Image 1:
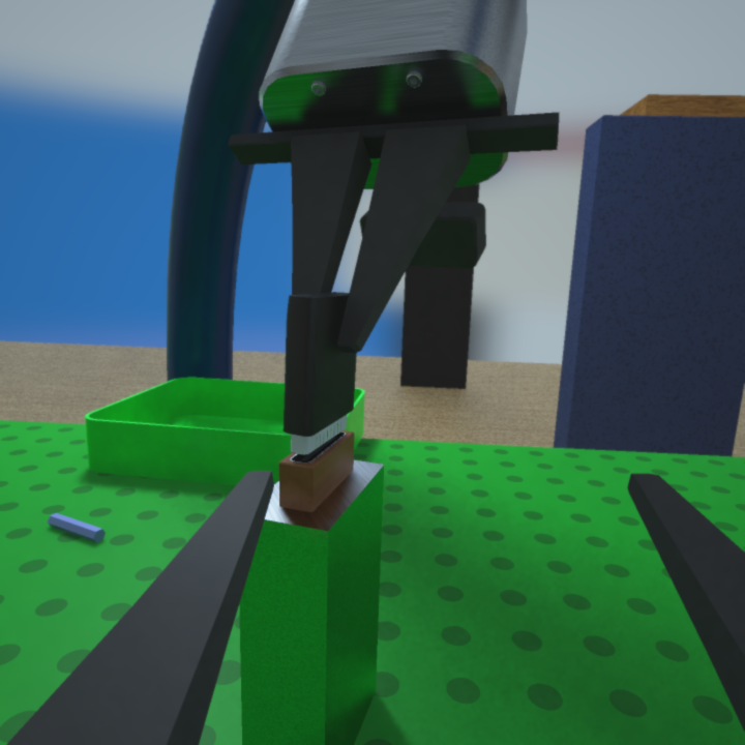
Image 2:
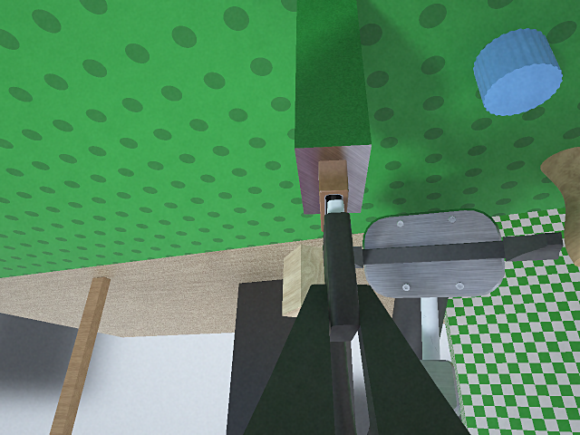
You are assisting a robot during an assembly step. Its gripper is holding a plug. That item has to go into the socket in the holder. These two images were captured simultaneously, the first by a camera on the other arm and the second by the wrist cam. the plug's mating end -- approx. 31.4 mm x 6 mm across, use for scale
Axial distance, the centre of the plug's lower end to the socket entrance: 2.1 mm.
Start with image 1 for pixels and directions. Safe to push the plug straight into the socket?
No. Roll the plug 2 degrees counterclockwise, as seen from its rear end. Then guide it straight in.
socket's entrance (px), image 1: [320, 445]
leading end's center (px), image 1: [320, 439]
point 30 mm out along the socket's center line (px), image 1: [321, 354]
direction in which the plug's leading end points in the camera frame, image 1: [-0.06, 0.98, 0.20]
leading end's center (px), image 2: [333, 218]
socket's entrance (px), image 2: [333, 213]
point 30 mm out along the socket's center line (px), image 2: [336, 283]
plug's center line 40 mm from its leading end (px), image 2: [341, 315]
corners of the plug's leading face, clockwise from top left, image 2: [327, 199], [343, 199], [338, 233], [325, 234]
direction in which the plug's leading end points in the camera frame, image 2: [-0.01, -0.89, 0.46]
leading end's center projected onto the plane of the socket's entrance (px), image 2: [333, 213]
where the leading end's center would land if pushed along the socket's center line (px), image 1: [320, 445]
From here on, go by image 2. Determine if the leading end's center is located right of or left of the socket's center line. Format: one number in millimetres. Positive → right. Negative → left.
0.1
